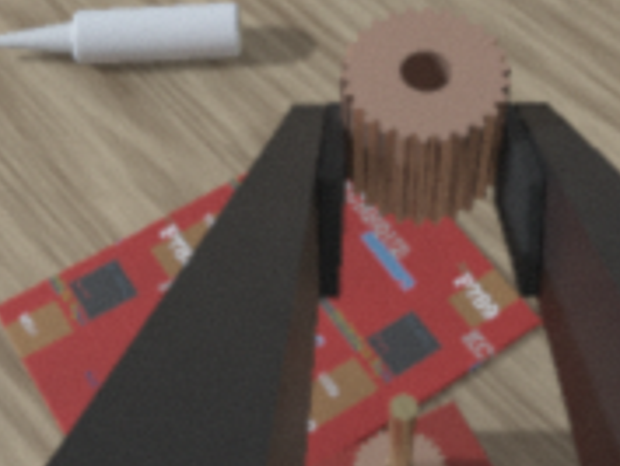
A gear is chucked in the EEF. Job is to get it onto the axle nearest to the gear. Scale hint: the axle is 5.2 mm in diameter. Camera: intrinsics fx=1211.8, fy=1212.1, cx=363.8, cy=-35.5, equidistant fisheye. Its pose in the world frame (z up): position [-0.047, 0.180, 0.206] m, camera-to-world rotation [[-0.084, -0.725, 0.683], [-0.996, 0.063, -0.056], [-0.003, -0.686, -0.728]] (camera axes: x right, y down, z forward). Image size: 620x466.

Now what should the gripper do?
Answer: It's lined up and straight, so slide it straight on.
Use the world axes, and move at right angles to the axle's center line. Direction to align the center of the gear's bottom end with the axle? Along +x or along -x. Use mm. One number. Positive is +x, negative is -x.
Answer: 0.0
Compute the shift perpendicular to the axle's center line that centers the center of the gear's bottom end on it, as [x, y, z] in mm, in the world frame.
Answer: [0.0, 0.0, 0.0]
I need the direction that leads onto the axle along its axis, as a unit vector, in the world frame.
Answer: [0.00, 0.00, -1.00]
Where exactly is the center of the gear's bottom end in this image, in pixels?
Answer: [420, 159]
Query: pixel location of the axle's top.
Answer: [404, 407]
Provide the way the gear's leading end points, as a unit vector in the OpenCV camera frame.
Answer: [0.00, 0.68, 0.73]
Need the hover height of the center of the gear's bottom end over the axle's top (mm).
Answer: 84.6 mm
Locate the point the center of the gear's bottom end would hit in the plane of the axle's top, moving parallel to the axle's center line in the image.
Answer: [404, 407]
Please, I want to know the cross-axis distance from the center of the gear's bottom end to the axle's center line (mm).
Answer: 0.0 mm
